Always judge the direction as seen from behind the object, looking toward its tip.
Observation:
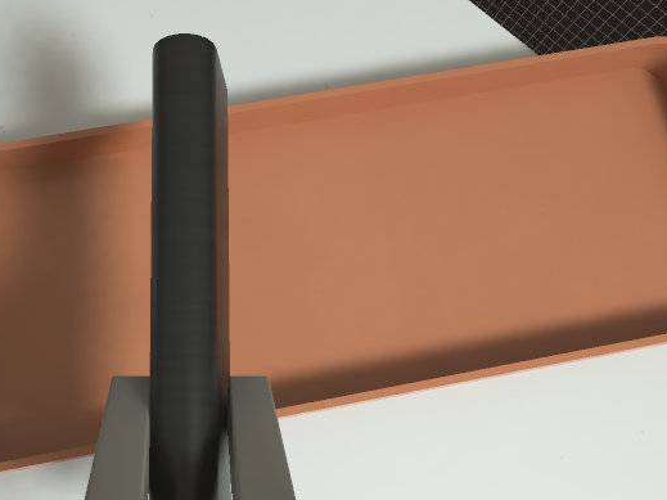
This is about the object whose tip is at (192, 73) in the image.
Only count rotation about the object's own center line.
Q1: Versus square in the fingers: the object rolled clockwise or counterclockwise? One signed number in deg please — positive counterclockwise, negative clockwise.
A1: 10.4
